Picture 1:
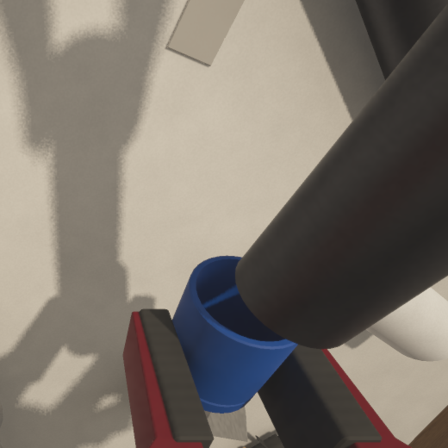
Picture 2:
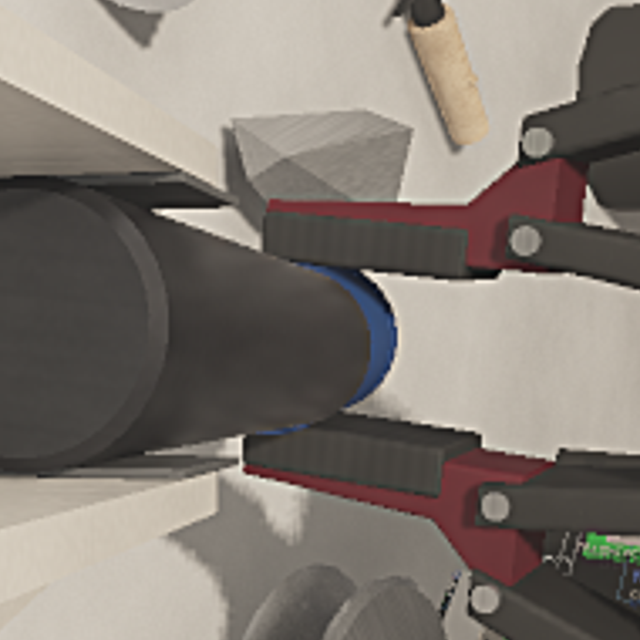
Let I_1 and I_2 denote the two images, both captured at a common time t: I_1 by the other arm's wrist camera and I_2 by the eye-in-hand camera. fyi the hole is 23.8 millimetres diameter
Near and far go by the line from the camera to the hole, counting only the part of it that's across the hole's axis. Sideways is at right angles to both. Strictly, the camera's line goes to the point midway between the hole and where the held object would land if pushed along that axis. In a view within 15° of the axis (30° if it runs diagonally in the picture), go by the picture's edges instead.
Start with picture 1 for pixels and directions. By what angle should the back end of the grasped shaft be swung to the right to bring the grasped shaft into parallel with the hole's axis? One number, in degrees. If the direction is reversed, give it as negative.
-8

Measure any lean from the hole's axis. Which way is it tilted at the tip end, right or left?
left

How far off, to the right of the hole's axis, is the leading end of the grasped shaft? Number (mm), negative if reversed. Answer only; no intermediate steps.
6.7

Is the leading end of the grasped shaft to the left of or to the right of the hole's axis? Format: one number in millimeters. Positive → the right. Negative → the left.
6.7

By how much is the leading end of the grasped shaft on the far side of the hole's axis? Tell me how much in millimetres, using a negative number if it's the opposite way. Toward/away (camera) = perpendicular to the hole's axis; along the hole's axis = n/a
-3.7
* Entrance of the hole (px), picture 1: (247, 296)
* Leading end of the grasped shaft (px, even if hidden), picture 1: (289, 297)
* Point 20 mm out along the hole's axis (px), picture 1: (283, 237)
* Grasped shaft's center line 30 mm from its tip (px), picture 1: (401, 194)
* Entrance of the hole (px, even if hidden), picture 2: (265, 351)
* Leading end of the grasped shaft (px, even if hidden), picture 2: (294, 347)
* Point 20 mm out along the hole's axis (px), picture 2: (224, 361)
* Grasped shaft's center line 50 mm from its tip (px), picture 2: (215, 340)
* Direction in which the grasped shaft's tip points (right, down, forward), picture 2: [0.26, 0.00, 0.96]
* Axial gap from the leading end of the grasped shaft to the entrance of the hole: 9.6 mm
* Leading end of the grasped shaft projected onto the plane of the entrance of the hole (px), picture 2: (312, 342)
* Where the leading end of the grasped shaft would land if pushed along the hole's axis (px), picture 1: (270, 323)

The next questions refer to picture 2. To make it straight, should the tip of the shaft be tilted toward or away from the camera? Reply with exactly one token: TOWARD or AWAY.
TOWARD

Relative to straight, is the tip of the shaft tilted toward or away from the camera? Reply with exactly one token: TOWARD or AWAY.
AWAY
